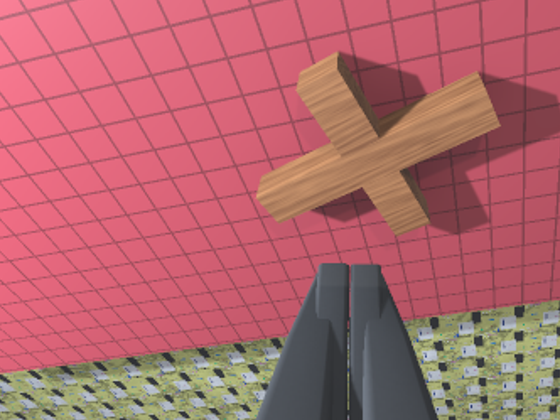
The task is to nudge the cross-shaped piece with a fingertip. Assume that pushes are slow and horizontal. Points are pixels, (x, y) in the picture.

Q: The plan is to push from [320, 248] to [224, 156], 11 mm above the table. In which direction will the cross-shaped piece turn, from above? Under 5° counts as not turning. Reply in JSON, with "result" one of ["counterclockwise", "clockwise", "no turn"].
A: {"result": "clockwise"}
